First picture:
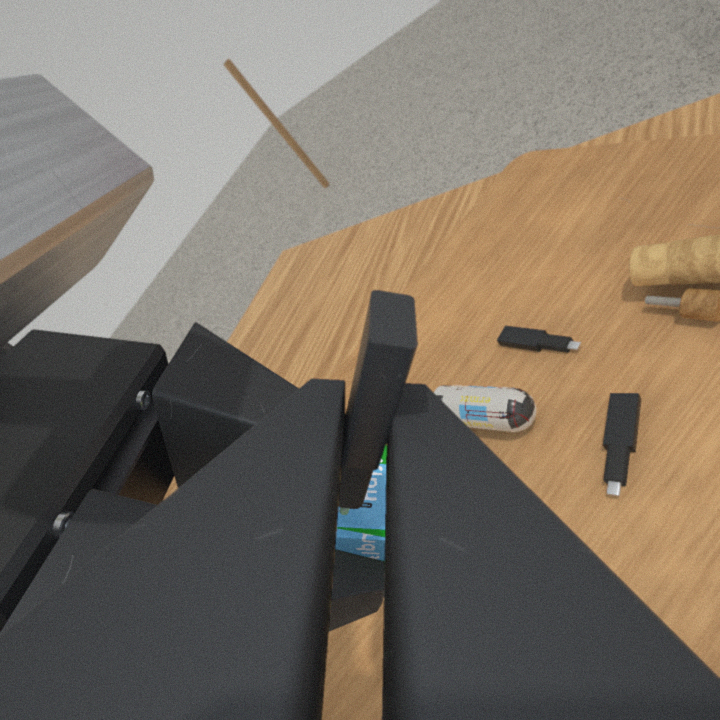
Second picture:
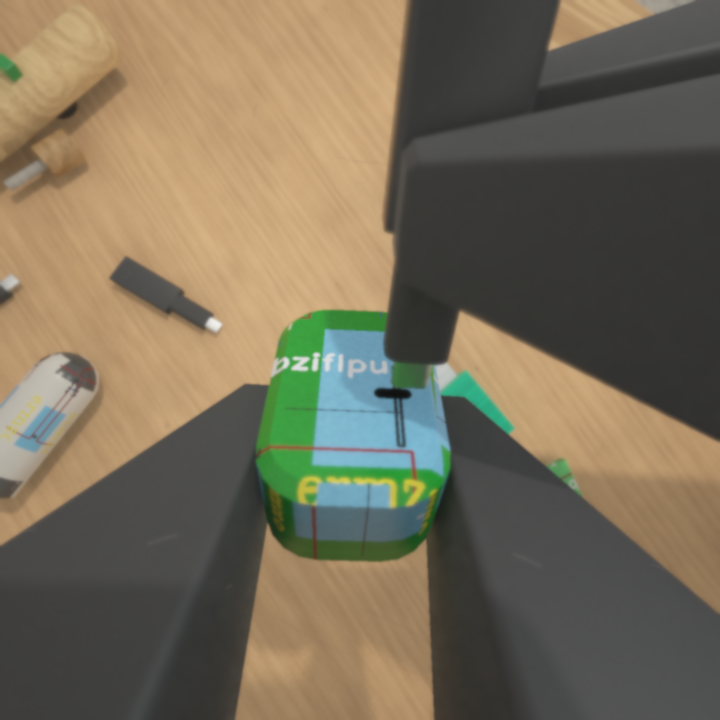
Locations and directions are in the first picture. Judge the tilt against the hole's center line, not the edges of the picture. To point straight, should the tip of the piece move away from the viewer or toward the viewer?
toward
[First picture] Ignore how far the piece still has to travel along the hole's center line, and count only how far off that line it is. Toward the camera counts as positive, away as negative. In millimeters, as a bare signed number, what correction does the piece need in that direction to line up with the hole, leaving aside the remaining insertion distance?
-2
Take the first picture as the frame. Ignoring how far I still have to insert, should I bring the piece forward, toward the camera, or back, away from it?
I should bring it back.
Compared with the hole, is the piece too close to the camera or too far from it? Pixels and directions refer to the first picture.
Too close
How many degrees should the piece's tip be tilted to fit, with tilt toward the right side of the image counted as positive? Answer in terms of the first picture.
8°
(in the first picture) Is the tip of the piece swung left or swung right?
It's swung left.
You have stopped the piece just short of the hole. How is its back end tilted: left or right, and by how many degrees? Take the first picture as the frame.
Right, 8°
